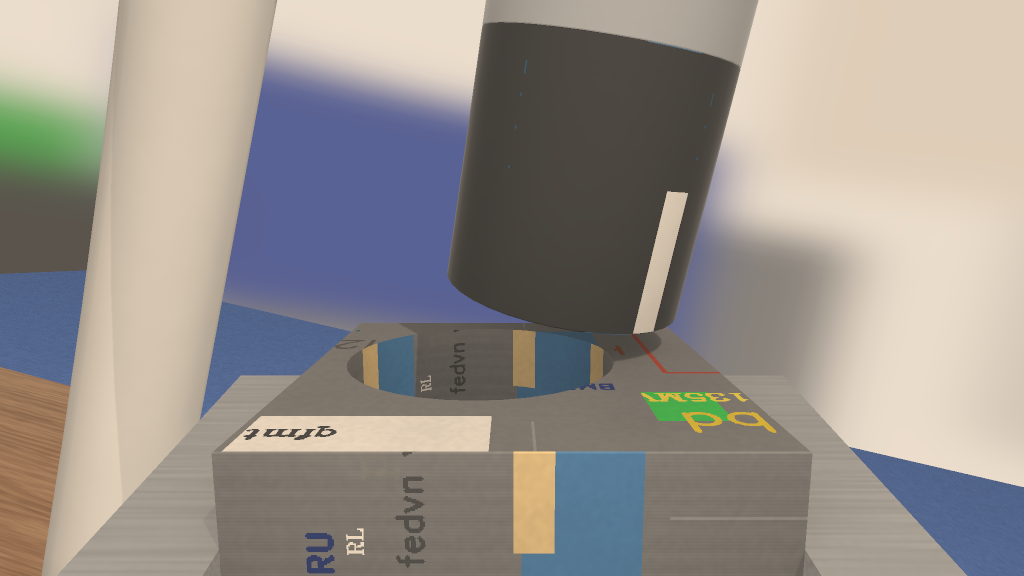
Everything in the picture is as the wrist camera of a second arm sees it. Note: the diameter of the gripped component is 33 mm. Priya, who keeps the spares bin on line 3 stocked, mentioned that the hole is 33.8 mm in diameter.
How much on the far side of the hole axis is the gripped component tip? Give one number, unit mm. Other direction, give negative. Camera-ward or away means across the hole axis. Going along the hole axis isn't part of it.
+10.7

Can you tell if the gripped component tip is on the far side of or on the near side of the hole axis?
far side

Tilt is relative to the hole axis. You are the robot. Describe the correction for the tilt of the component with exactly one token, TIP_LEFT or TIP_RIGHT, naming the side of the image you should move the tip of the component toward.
TIP_RIGHT

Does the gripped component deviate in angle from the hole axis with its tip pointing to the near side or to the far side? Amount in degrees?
far side, 8°

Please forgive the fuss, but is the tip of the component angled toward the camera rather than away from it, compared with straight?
No
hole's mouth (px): (481, 357)
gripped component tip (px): (560, 291)
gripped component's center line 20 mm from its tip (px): (588, 151)
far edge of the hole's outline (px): (488, 329)
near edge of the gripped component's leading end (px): (564, 331)
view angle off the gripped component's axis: 73°
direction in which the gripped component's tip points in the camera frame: [-0.17, 0.94, 0.29]
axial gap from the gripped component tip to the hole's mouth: 7.0 mm
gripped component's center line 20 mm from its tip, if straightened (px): (562, 149)
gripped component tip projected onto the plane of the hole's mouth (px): (559, 338)
